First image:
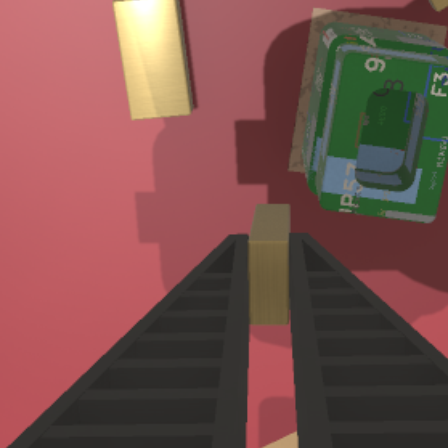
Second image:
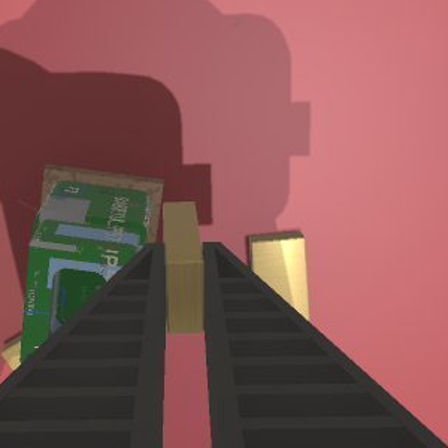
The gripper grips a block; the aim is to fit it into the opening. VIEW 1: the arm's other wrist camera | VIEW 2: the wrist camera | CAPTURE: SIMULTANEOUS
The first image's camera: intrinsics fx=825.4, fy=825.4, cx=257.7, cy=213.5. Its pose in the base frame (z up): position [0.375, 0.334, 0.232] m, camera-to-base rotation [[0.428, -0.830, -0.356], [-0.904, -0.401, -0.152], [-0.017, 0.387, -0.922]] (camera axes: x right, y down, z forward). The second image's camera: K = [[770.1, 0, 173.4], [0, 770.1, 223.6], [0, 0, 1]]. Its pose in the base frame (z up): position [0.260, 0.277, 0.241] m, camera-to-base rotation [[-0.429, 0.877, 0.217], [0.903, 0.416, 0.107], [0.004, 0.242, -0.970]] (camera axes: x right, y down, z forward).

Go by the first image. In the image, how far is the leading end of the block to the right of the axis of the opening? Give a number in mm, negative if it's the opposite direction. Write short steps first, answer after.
Tip at (273,239), opening at (391,141)
Gap along the axis ≈ 3.3 mm
Pushed straight in, it lands at (273,234)
Its miss has a component of 138.4 px left
Scale that way ≈ 4.33 px/mm
Offset = 138.4 / 4.33 = 32.0 mm
Final answer: -32.0
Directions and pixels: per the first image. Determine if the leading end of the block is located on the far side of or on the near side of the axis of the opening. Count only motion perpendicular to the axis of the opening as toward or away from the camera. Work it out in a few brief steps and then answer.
The first image: tip at (273,239), opening at (391,141)
The second image: tip at (179,233), opening at (76,311)
Let g be the gap along the axis, d the offset away from the first image's camera, and s the offset to the right in the first image
s ≈ -32.0 mm
In the first image it looks 4.8 mm out along the axis: 0.27 g + 0.92 d + 0.29 s = 4.8
In the second image it looks -25.2 mm out along the axis: 0.44 g - 0.75 d + 0.49 s = -25.2
Solving: g = 3.0 mm, d = 14.4 mm
Final answer: Far side
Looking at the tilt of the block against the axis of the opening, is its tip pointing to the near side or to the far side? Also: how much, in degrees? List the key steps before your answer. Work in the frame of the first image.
Tip at (273,239)
30 mm back along its center line: (269,279)
If it were straight, that would be at (274,291)
The difference has a component of 13.5 px to the near side
At about 4.69 px/mm, that's 13.5 / 4.69 = 2.9 mm
Its back end leans asin(2.9 / 30) = 6° that way, so its tip points to the far side
Final answer: Far side, 6 deg
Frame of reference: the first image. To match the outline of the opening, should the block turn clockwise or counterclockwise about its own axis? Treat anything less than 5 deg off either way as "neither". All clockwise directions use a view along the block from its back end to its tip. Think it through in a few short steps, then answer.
Across its tip, its midline runs from (256,239) to (290,239)
Matched to the opening, that would run from (256,237) to (289,242)
So it's rolled about 9° counterclockwise
Final answer: Clockwise
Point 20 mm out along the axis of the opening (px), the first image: (405,163)
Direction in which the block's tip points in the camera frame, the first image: [0.05, -0.23, 0.97]
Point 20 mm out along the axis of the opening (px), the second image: (66,346)
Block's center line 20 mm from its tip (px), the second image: (182,270)
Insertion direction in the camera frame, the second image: [0.01, -0.32, 0.95]
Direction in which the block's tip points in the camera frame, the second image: [-0.03, -0.40, 0.92]
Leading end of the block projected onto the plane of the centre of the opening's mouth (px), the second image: (179,229)
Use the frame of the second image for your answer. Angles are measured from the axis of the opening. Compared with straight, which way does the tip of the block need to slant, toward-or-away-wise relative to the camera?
Away from the camera
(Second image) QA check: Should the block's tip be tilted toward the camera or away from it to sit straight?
The tip should be tilted 5° away from the camera.
